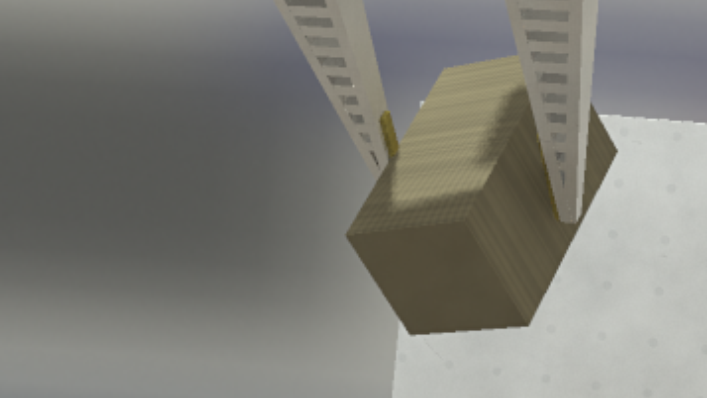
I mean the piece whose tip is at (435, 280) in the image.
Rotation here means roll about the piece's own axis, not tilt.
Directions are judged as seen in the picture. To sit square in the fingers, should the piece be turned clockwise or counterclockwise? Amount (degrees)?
clockwise, 17°

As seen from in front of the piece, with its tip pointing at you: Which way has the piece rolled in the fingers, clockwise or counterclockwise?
counterclockwise
